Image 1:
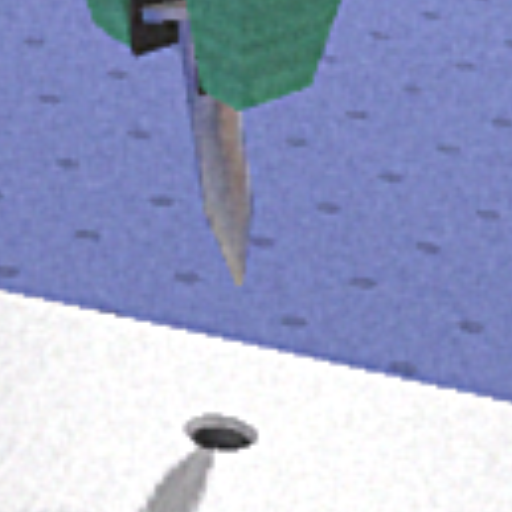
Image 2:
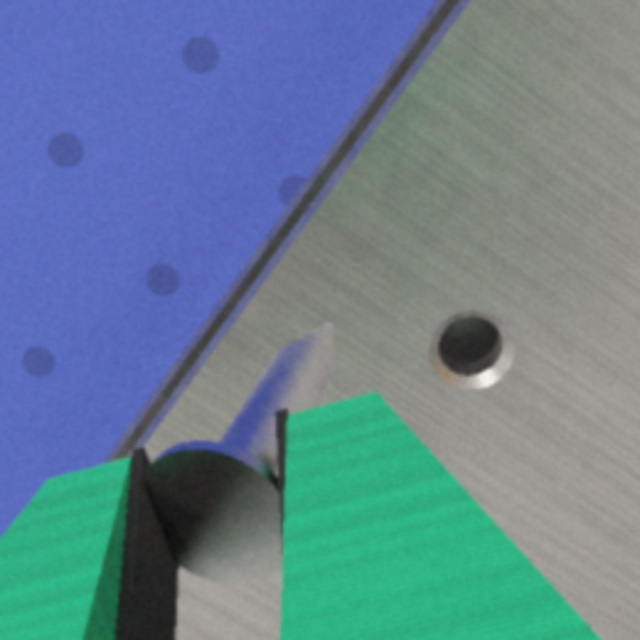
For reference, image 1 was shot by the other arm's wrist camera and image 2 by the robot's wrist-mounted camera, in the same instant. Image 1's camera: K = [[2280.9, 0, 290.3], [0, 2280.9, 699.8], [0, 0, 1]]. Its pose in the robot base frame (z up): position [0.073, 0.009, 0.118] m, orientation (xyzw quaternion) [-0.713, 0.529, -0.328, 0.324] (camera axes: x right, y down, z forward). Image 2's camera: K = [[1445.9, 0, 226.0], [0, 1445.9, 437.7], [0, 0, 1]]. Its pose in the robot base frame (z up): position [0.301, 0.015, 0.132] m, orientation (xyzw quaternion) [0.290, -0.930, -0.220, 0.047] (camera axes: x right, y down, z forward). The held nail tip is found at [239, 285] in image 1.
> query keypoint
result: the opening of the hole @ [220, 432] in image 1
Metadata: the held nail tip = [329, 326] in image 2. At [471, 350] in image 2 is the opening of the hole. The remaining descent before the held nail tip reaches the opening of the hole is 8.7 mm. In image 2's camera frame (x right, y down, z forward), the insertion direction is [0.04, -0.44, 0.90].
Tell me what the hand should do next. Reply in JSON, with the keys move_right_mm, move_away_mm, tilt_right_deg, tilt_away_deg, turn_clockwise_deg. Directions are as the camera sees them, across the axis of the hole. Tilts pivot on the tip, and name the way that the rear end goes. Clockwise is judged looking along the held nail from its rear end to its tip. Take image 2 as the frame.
{"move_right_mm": 11.3, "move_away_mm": 8.2, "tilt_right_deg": 19, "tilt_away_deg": -5, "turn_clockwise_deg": 0}
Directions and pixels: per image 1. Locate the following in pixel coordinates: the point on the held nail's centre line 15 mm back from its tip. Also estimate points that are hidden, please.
[218, 129]
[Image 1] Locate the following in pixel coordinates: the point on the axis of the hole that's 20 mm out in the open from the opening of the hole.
[244, 236]
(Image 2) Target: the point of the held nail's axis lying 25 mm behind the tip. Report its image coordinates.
[223, 502]
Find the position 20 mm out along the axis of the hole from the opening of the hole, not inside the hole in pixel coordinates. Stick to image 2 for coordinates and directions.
[501, 451]
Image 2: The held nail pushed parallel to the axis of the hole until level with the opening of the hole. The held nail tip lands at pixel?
[326, 289]
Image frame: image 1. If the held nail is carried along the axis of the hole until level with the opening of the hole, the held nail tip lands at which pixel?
[229, 364]
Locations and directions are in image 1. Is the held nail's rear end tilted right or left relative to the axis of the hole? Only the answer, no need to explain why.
left
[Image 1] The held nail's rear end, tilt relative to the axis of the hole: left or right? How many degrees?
left, 15°
